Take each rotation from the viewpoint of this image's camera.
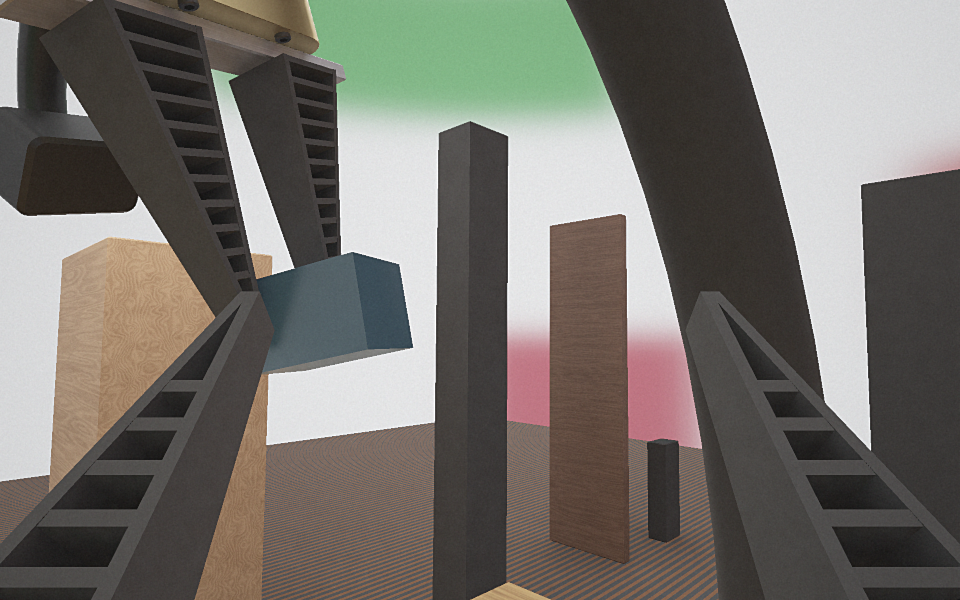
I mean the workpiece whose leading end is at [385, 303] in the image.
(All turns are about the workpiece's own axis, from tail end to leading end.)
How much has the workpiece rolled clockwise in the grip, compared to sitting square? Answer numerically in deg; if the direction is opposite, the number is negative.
13
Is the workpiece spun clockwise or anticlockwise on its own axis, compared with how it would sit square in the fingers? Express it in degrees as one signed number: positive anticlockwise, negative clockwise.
-13
